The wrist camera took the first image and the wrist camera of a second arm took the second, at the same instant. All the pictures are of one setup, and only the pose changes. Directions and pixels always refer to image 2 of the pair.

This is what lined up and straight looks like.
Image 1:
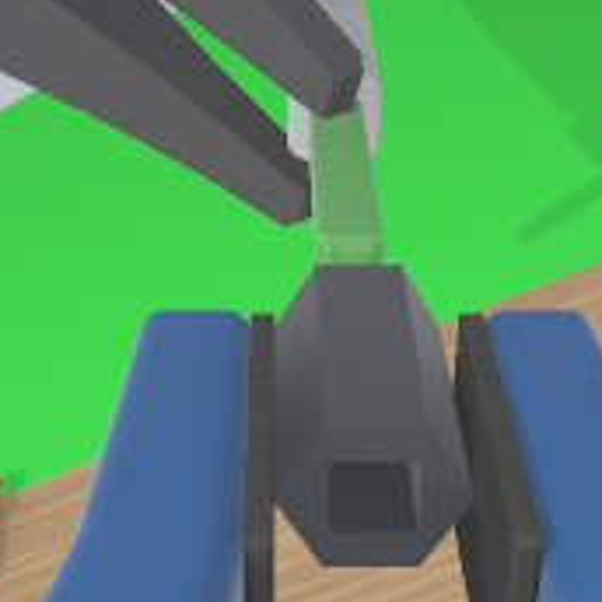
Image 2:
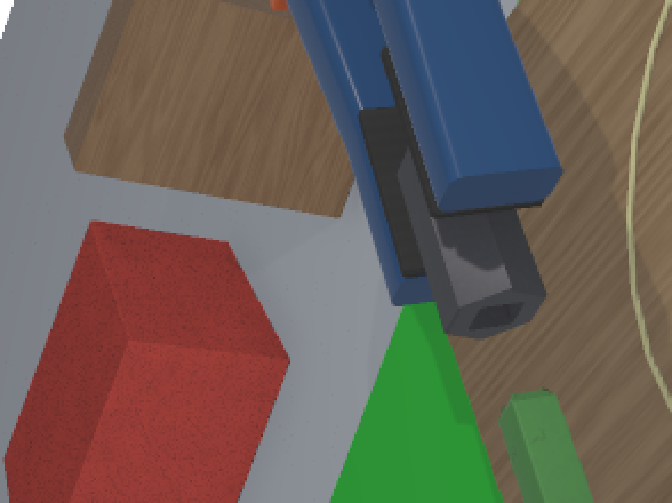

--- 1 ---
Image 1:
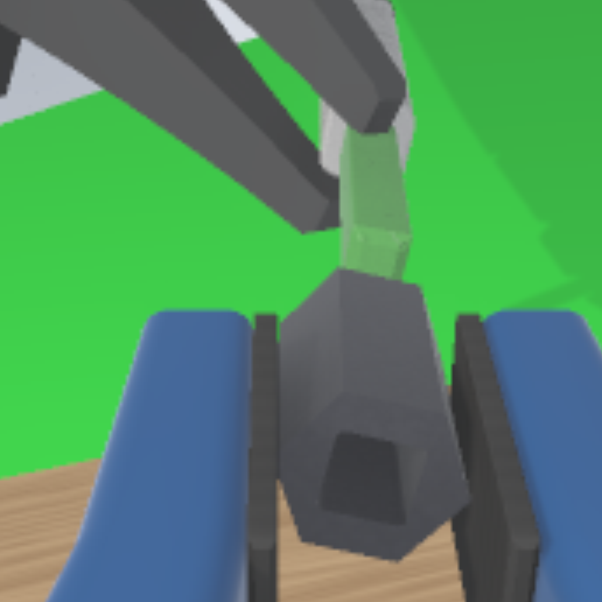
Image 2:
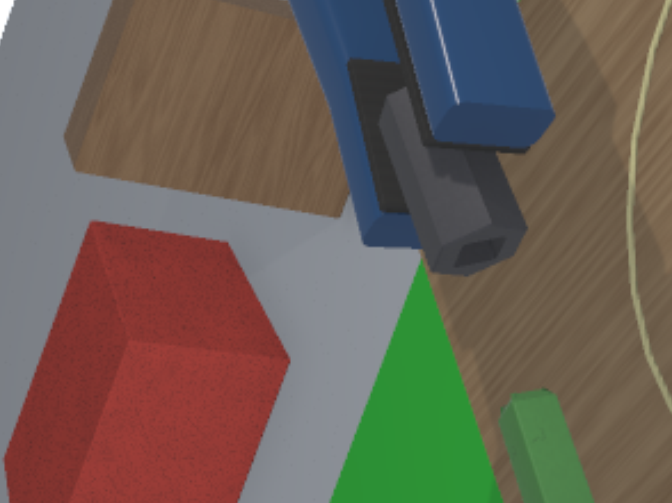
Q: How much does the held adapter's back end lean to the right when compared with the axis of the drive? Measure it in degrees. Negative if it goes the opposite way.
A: -3
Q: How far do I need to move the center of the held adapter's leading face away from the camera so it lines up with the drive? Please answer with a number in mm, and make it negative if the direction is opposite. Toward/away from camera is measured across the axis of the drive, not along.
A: 2.1
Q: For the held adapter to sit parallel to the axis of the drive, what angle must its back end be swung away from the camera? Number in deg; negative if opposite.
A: 1
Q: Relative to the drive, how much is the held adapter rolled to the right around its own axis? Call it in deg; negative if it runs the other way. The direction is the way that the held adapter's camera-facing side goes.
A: -3
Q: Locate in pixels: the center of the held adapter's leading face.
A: [479, 252]

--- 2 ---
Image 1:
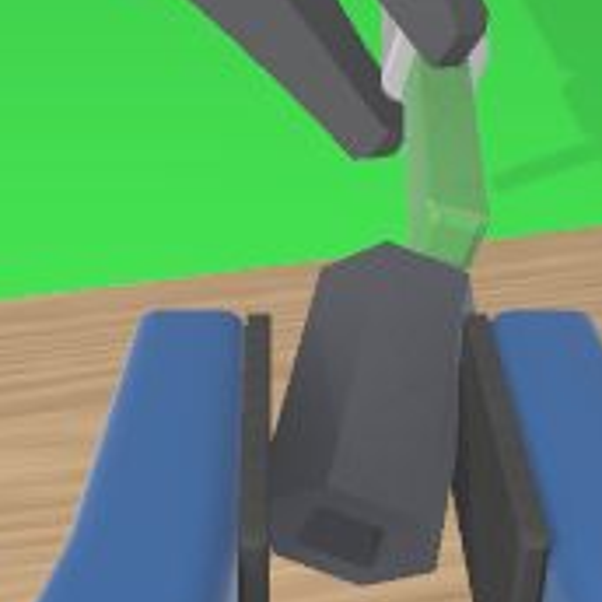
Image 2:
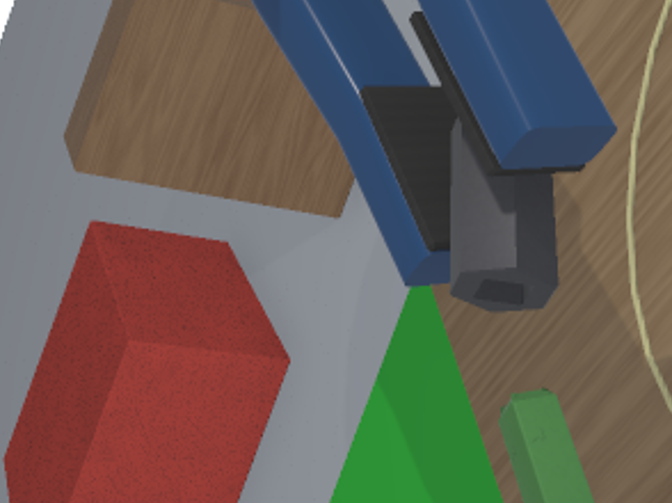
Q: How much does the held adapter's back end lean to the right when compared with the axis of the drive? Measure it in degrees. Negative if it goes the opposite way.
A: 18
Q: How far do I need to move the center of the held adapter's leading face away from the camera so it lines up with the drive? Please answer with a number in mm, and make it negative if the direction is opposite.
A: 4.8
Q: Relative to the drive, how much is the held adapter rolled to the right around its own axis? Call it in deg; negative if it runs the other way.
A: -5
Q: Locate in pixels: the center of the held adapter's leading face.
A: [503, 292]

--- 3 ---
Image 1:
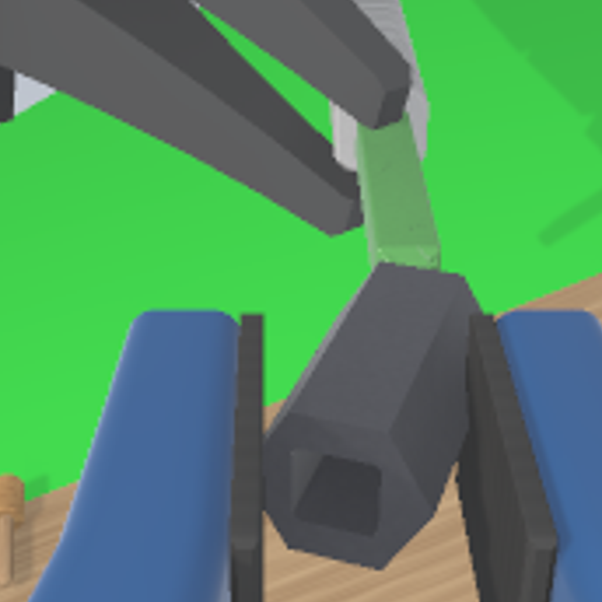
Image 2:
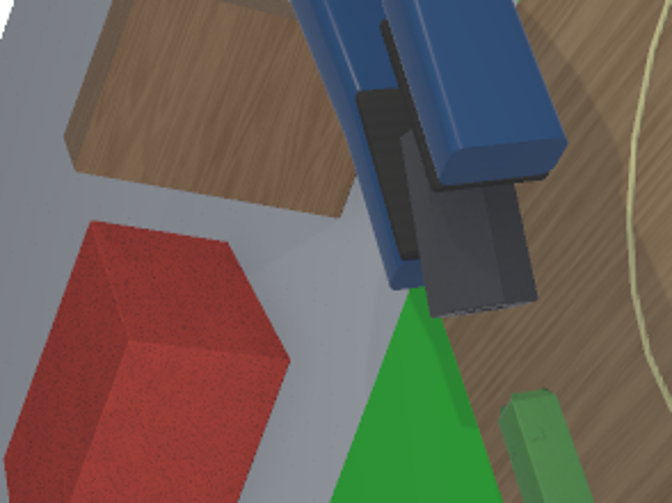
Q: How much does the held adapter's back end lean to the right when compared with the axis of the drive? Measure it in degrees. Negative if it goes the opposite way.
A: 8
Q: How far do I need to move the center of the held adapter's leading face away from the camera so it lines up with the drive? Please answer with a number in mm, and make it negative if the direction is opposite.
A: 0.9
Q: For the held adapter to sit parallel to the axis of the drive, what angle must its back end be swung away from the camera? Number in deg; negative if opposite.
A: 18
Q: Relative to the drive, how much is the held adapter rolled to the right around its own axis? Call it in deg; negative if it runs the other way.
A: 0
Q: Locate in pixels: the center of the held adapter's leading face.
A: [484, 310]

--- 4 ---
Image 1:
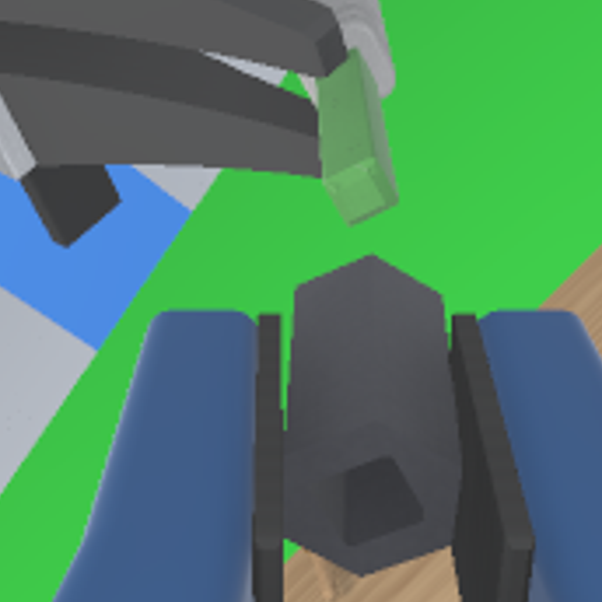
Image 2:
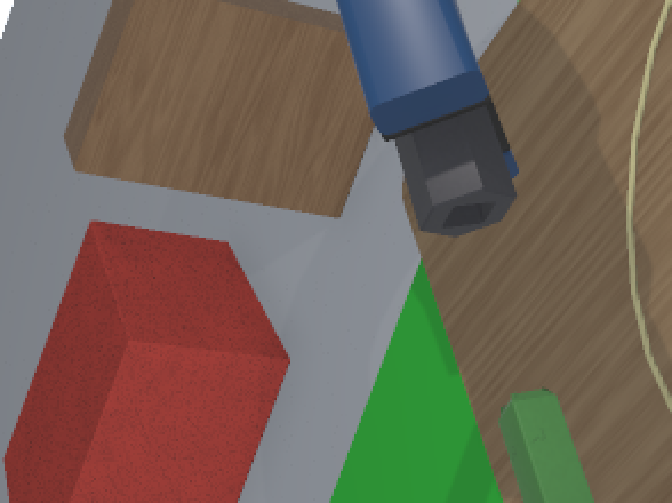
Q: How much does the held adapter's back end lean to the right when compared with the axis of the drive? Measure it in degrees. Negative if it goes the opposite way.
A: 1
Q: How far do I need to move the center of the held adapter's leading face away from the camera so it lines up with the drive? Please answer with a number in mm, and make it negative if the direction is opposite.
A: 1.1
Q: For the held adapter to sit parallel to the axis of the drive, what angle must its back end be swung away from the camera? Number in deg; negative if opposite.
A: 3
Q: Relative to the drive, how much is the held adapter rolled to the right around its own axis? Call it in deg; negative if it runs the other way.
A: -1
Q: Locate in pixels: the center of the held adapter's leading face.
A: [468, 214]
